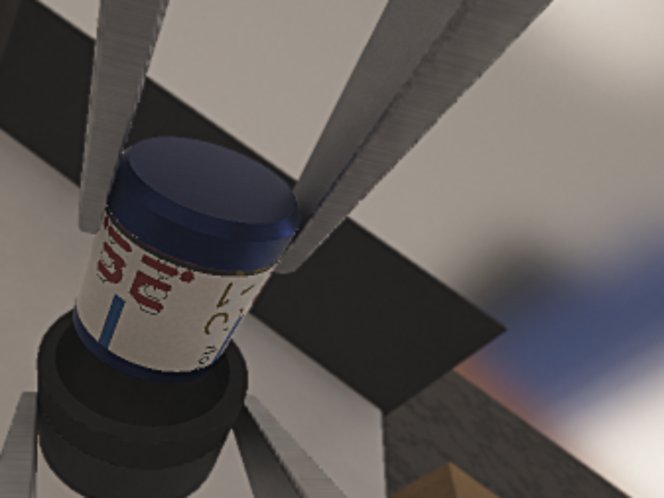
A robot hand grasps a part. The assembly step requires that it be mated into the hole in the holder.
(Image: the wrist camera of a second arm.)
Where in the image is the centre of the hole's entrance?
(141, 358)
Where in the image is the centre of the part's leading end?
(143, 333)
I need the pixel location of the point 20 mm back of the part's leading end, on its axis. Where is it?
(175, 260)
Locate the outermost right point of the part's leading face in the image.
(206, 353)
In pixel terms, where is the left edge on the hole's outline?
(57, 343)
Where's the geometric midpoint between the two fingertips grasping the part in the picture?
(182, 243)
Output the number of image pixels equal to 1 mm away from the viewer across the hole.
2.9
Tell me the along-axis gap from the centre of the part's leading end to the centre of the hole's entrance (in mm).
4.5
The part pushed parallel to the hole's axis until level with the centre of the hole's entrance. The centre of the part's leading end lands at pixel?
(140, 348)
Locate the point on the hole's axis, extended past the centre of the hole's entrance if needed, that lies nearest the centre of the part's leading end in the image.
(144, 344)
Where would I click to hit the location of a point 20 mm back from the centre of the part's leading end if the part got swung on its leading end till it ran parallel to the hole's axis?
(158, 258)
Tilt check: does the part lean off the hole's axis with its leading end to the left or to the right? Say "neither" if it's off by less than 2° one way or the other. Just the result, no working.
Left
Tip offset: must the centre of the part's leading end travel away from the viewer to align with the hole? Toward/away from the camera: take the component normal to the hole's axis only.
No
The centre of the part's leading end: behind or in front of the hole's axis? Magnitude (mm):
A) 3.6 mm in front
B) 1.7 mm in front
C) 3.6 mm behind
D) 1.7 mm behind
C
